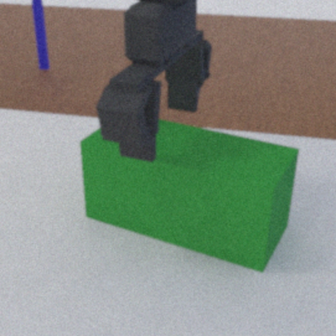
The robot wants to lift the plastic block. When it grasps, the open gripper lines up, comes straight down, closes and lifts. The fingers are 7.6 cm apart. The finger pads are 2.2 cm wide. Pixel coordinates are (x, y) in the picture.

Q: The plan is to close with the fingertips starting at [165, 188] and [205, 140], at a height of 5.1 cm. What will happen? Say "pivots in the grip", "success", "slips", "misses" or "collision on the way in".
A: success
